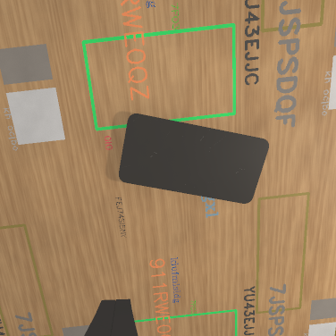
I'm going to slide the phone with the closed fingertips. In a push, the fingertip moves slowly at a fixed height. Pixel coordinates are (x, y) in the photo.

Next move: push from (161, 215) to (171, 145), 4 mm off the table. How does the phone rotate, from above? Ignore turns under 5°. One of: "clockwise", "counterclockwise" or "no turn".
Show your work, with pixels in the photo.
In the photo, it goes mostly up.
The center of mass is at (192, 160).
The push's line passes left of the center of mass.
Pushing up, left of the center of mass, turns it clockwise.
Answer: clockwise
